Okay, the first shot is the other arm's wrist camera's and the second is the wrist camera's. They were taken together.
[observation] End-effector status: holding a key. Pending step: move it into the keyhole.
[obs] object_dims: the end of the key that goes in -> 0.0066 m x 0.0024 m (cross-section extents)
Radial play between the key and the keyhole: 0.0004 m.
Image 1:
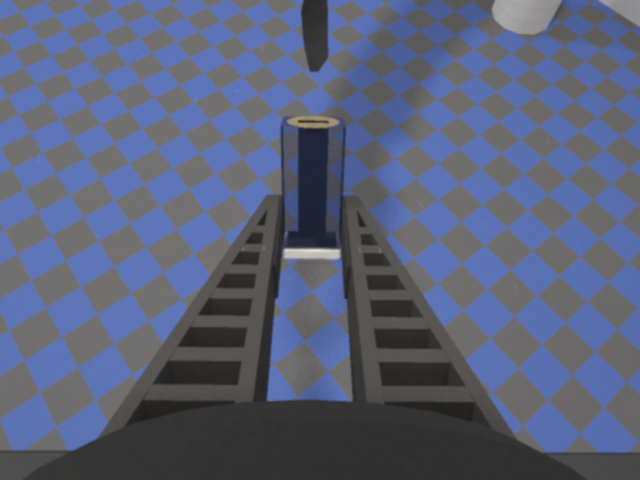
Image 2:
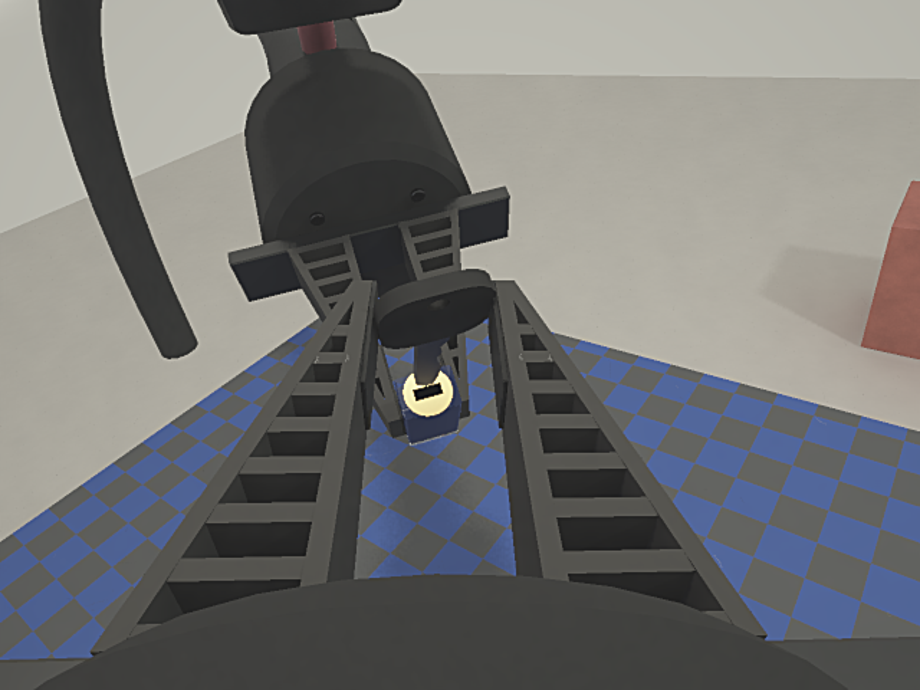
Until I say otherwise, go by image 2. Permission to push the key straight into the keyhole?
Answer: Not yet. Swing the key's rear end 2 degrees left, pivoting on its leading end. Then push it straight in.
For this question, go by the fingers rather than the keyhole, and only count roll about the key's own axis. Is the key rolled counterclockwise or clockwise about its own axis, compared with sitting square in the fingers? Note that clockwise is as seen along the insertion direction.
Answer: counterclockwise
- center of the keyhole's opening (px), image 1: (313, 121)
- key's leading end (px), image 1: (314, 71)
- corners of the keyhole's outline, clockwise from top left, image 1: (298, 120), (328, 120), (328, 123), (297, 123)
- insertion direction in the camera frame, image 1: [-0.02, 0.89, 0.45]
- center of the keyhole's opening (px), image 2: (428, 391)
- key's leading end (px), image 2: (427, 380)
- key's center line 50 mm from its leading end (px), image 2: (436, 289)
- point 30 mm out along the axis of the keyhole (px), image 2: (426, 353)
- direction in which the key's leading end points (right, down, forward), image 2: [-0.08, 0.35, 0.93]
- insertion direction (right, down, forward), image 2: [-0.04, 0.34, 0.94]
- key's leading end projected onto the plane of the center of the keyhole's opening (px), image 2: (428, 393)
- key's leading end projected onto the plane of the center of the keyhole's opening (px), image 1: (313, 121)
